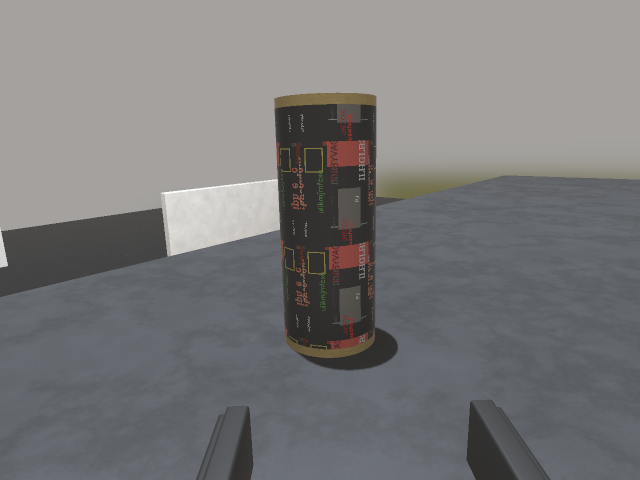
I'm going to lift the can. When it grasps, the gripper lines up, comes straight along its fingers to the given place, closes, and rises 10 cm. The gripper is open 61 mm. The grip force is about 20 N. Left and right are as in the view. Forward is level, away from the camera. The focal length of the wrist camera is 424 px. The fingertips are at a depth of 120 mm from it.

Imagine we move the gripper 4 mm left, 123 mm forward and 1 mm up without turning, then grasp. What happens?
It's held firmly, and lifts cleanly.

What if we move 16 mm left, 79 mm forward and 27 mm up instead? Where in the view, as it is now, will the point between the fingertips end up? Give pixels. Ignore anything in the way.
(307, 263)

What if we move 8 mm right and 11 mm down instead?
(389, 465)

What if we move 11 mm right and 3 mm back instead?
(400, 439)

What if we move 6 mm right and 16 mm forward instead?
(374, 399)

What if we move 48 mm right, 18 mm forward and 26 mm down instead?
(496, 462)

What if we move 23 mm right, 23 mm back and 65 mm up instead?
(488, 219)

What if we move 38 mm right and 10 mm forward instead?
(483, 408)

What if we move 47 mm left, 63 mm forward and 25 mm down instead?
(241, 387)
